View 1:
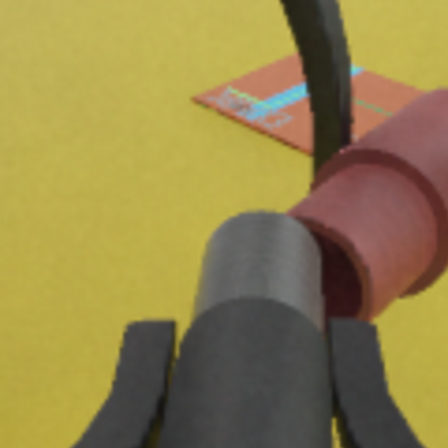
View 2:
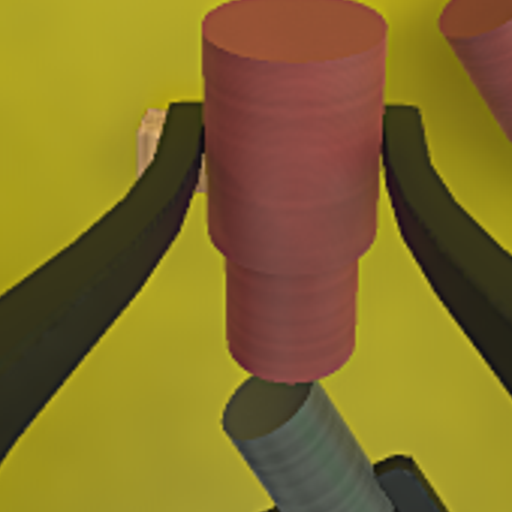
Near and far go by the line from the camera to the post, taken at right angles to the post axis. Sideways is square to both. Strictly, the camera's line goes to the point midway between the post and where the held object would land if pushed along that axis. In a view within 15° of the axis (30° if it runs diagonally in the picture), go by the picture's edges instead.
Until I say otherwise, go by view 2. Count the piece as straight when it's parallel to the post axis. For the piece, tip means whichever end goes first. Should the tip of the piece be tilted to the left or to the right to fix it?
The tip should be tilted to the right.
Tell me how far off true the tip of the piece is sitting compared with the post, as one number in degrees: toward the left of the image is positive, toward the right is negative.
25°
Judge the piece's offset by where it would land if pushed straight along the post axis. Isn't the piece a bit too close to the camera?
No
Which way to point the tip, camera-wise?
Toward the camera.
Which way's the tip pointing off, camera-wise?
Away from the camera.
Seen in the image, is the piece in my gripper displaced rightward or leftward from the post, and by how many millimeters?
Rightward, 8.1 mm
